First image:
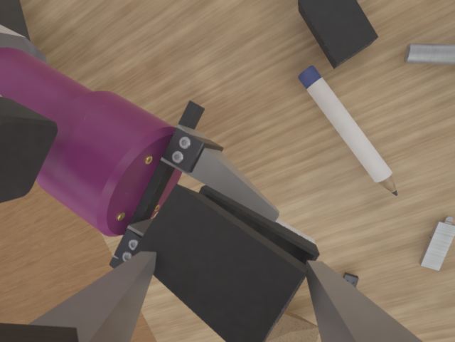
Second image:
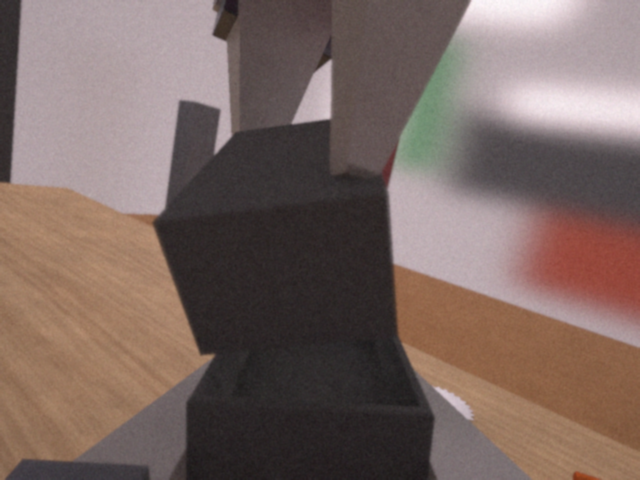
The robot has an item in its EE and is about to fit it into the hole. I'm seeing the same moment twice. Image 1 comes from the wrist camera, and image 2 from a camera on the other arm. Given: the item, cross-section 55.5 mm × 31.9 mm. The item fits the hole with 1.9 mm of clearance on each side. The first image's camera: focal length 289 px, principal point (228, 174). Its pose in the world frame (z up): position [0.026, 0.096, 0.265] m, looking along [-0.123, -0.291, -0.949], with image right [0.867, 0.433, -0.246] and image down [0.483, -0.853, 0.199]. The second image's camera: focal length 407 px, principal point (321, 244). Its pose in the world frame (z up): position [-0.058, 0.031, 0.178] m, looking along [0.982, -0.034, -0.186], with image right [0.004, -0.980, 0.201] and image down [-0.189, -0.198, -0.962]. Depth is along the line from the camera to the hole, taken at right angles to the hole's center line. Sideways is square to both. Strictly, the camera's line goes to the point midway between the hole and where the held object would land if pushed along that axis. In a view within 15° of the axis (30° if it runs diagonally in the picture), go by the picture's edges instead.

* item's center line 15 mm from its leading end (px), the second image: (294, 196)
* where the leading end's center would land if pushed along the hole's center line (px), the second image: (302, 335)
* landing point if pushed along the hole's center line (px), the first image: (236, 246)
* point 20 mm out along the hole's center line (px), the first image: (232, 272)
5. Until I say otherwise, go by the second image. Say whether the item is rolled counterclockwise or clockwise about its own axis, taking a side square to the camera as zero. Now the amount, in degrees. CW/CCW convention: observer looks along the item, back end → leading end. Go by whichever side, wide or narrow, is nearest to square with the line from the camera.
7.9° clockwise
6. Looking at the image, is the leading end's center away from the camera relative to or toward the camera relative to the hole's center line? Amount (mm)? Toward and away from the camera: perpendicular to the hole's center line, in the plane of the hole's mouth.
2.9 mm toward
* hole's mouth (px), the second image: (315, 330)
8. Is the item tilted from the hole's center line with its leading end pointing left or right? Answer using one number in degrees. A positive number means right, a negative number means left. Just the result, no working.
11.2
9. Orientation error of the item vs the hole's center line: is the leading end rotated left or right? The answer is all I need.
right
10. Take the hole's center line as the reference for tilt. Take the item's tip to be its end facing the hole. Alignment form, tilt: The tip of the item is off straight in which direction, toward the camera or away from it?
The tip is off straight by 17.4° away from the camera.
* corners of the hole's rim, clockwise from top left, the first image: (202, 191), (314, 255), (275, 318), (170, 253)
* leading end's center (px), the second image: (306, 260)
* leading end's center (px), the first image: (230, 260)
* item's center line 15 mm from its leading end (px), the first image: (217, 261)
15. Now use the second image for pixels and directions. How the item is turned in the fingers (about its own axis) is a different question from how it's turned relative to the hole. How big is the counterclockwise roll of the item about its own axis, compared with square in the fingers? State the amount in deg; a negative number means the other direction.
-31.1
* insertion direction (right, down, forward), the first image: [0.17, -0.08, 0.98]
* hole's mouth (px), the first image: (239, 254)
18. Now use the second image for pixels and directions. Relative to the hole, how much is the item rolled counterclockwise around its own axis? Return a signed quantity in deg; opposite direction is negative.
-1.2
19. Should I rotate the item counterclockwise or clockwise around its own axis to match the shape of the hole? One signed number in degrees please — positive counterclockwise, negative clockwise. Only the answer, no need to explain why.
1.2
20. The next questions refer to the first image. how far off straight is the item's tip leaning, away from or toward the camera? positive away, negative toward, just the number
+13.5°
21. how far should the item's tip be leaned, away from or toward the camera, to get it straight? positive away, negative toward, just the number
-13.5°
